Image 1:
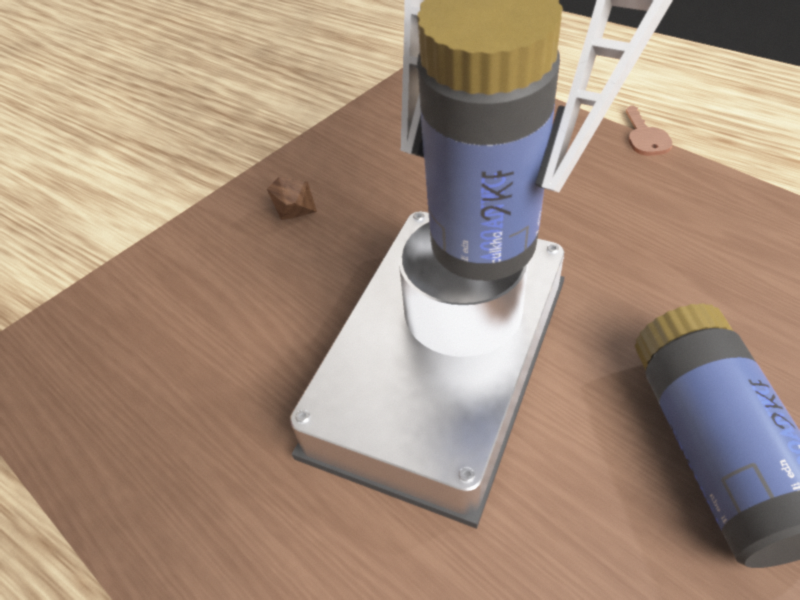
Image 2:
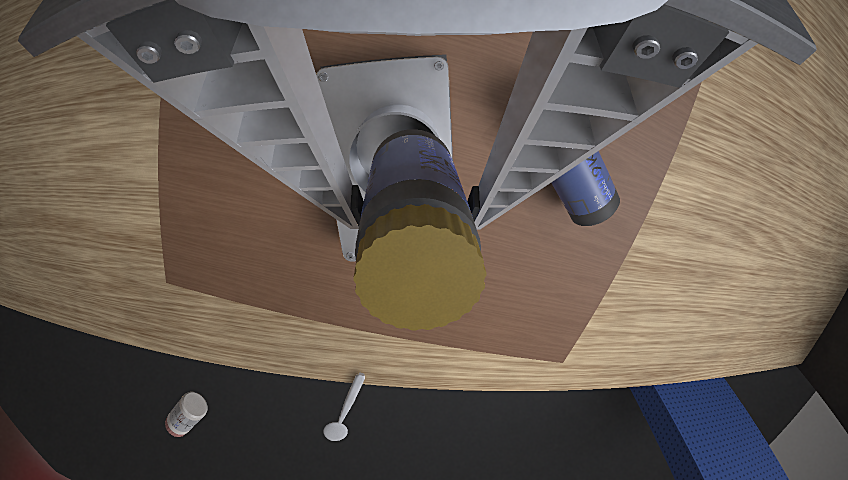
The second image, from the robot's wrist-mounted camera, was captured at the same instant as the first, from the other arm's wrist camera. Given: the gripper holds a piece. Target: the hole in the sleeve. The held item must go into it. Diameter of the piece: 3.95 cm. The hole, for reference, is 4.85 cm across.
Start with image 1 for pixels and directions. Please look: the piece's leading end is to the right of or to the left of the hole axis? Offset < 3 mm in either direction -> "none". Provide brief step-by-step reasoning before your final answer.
Leading end at (483, 242), hole at (462, 255)
Gap along the axis ≈ 11.2 mm
Pushed straight in, it lands at (482, 262)
Its miss has a component of 19.9 px right
Scale that way ≈ 2.57 px/mm
Offset = 19.9 / 2.57 = 7.7 mm
So: Right
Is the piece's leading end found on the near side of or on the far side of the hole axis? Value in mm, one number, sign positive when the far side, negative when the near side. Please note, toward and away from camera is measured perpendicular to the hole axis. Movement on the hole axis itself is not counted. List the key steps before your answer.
Image 1: leading end at (483, 242), hole at (462, 255)
Image 2: leading end at (412, 166), hole at (395, 160)
Let g be the gap along the axis, d the offset away from image 1's camera, and s the offset to the right in image 1
s ≈ 7.7 mm
In image 1 it looks 5.0 mm out along the axis: 0.69 g + 0.72 d - 0.02 s = 5.0
In image 2 it looks 2.1 mm out along the axis: 0.26 g - 0.83 d - 0.5 s = 2.1
Solving: g = 11.3 mm, d = -3.6 mm
So: -3.6
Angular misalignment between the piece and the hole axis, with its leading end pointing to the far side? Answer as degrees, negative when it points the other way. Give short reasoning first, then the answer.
If it were straight, the piece would be seen about 45° from end-on
It's seen about 41° from end-on
Its rear end leans 45 - 41 = 4° to the near side, so its leading end points to the far side
So: 4
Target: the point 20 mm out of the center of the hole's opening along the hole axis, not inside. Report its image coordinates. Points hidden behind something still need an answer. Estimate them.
(463, 218)
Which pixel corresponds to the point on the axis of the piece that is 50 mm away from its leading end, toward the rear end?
(485, 137)
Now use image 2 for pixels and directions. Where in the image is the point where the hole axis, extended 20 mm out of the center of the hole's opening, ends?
(394, 171)
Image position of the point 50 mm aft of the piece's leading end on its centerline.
(415, 213)
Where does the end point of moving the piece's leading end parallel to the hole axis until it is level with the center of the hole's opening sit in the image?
(412, 160)
